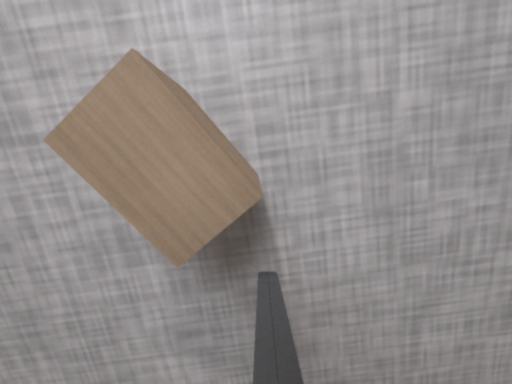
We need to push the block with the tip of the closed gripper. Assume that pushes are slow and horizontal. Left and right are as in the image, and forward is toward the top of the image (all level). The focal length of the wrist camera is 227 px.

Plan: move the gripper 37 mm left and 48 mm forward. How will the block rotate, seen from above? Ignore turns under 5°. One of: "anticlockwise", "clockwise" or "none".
none

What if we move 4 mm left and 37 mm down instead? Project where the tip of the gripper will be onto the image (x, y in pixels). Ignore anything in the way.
(258, 247)

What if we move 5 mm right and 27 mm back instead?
(274, 313)

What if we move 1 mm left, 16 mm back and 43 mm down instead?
(262, 261)

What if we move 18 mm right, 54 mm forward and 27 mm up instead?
(312, 199)

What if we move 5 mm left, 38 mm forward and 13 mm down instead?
(259, 209)

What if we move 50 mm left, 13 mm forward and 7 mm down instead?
(186, 250)

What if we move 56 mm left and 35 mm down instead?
(190, 248)
